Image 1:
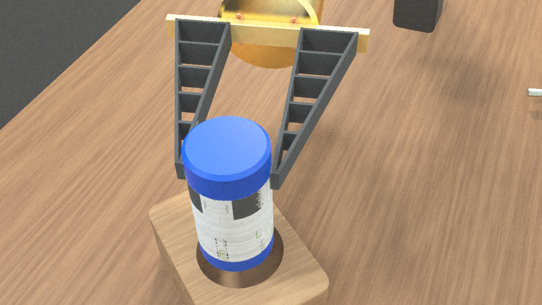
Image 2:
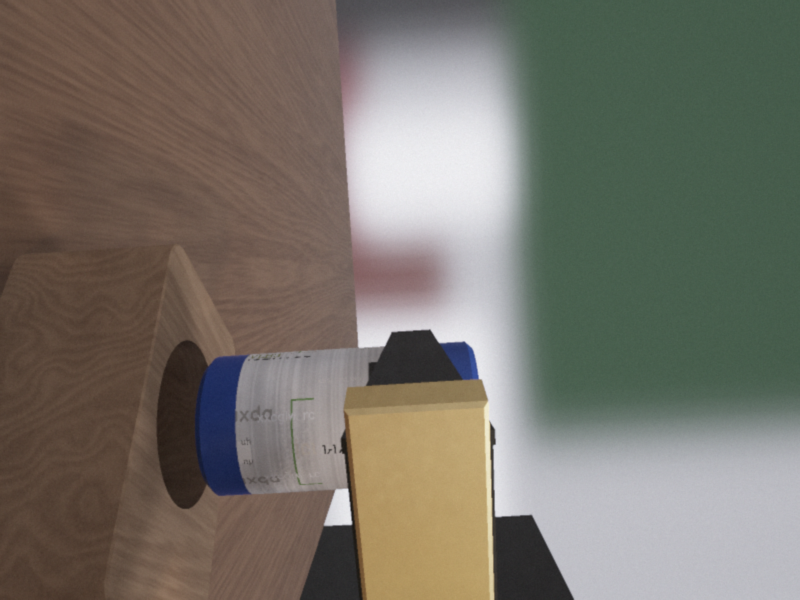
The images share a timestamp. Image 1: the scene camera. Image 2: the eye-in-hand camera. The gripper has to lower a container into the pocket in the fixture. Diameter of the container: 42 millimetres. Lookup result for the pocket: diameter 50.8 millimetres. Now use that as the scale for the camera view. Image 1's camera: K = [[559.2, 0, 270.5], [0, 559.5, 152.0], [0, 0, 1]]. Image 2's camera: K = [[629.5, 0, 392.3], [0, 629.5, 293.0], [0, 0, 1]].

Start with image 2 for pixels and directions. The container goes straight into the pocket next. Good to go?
Yes. It's lined up and straight, so push it straight in.
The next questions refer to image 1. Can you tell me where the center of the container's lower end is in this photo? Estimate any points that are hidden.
(236, 241)
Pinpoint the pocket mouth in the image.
(239, 249)
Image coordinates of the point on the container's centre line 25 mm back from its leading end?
(233, 214)
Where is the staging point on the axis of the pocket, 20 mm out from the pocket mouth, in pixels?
(237, 229)
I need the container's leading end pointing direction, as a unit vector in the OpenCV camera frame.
[0.02, 0.68, 0.73]
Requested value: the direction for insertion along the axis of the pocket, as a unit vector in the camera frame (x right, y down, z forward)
[0.02, 0.68, 0.73]
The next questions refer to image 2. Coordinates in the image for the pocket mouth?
(190, 422)
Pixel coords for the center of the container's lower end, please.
(216, 425)
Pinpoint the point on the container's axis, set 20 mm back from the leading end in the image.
(280, 421)
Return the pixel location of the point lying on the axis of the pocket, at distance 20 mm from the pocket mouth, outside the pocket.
(254, 418)
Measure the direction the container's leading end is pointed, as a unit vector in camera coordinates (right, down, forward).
[-1.00, 0.06, 0.03]
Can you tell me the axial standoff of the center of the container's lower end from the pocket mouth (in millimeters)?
7.9
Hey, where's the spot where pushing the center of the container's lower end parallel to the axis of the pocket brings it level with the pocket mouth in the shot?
(190, 426)
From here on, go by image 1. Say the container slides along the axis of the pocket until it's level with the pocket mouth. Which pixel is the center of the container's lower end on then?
(237, 248)
